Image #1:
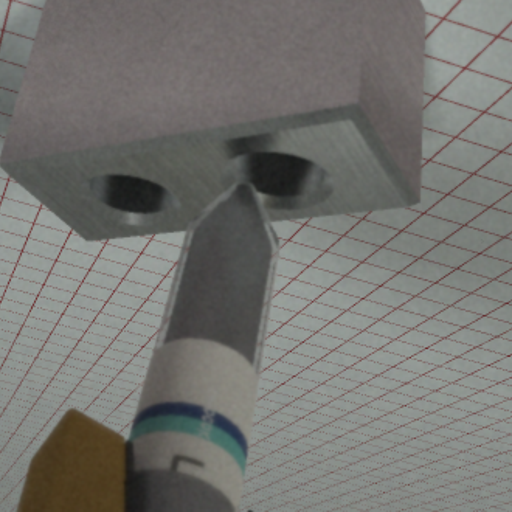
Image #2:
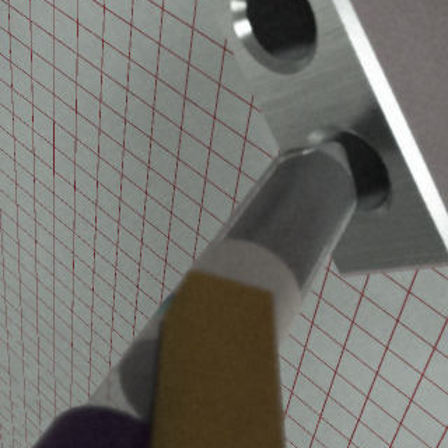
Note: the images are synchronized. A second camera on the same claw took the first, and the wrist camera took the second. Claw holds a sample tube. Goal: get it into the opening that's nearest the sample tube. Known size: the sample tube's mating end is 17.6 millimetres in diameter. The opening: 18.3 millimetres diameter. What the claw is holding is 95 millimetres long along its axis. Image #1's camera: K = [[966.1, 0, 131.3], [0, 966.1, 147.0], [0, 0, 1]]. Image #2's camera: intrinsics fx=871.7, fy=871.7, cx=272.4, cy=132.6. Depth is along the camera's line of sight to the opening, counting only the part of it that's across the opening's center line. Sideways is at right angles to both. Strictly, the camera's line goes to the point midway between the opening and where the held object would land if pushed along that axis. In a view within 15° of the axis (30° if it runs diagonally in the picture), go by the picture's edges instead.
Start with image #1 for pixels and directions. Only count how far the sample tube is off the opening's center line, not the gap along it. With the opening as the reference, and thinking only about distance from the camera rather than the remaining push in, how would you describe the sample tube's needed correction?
Closer to the camera
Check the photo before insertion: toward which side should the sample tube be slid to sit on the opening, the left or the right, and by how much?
The right, 6 mm
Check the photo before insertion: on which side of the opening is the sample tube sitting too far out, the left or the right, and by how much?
The left, 6 mm
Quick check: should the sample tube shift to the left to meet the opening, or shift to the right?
It should shift to the right.
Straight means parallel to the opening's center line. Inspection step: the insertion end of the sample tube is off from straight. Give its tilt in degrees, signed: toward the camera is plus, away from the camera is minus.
-20°
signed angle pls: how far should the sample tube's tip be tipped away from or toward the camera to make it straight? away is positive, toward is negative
-20°
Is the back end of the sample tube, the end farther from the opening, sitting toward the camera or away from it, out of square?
Toward the camera
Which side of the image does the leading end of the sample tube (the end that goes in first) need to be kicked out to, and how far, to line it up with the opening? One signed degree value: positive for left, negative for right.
3°
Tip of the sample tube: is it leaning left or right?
Right.
